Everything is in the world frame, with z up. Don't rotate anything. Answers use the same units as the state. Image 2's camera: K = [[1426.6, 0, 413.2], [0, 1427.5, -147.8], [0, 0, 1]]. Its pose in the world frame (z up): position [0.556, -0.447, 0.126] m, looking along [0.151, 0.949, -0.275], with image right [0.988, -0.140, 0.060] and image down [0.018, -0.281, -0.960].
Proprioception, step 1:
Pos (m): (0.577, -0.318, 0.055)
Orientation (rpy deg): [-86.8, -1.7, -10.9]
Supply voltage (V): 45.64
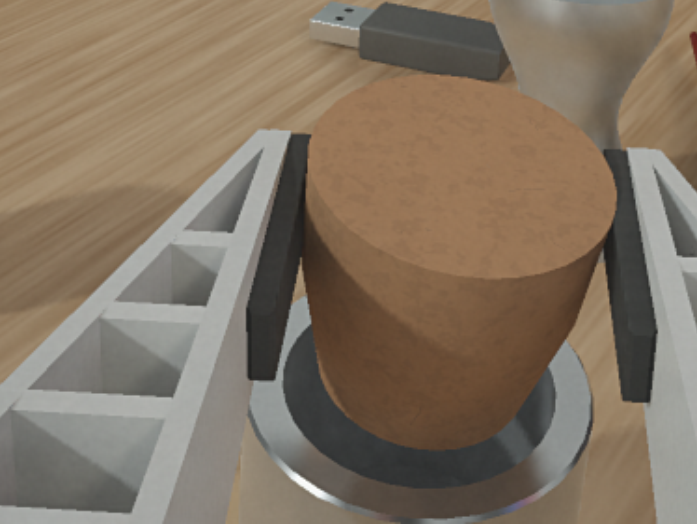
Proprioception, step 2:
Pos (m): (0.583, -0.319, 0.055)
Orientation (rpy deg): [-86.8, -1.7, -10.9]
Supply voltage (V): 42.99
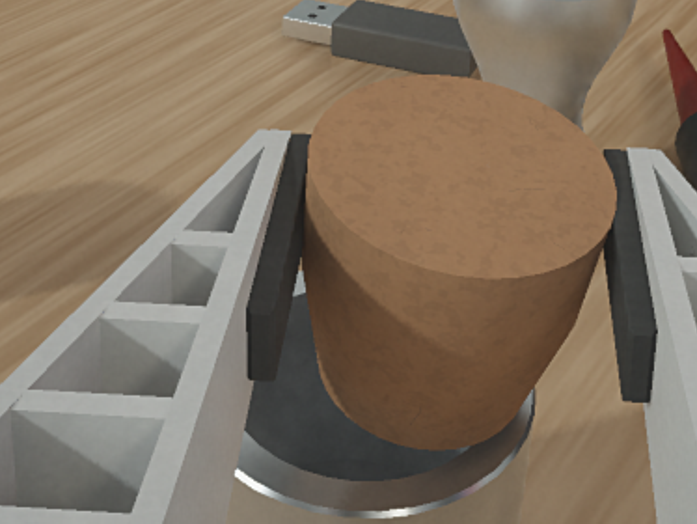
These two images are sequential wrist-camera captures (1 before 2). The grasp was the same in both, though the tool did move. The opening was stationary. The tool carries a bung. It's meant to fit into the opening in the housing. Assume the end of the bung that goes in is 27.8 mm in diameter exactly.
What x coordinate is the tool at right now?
0.583
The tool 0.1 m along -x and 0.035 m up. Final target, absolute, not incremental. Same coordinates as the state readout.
(0.483, -0.319, 0.090)
